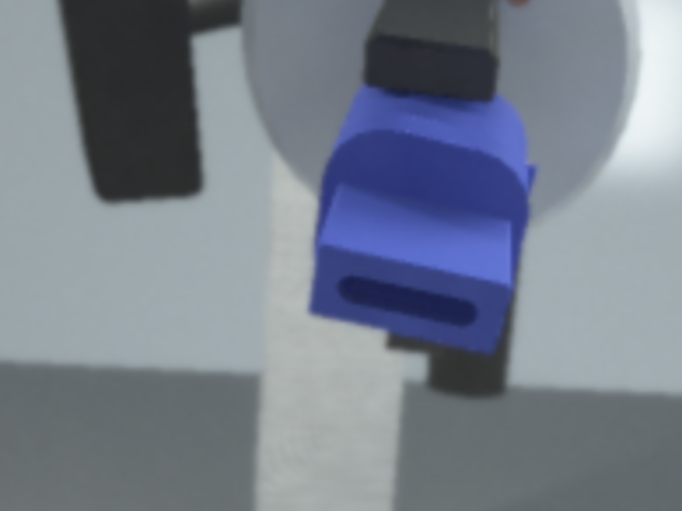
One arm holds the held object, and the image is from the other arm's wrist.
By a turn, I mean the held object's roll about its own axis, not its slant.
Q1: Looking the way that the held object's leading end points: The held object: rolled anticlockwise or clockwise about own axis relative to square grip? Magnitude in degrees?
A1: 6° anticlockwise
